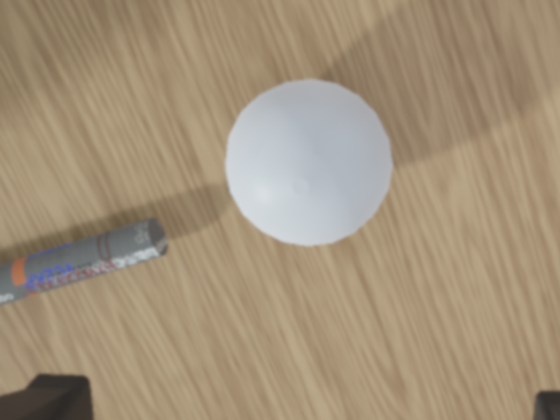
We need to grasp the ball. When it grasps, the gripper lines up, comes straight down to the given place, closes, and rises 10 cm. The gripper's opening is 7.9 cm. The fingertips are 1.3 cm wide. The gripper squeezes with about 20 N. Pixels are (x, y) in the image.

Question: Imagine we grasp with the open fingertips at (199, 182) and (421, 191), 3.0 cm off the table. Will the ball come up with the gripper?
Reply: Yes
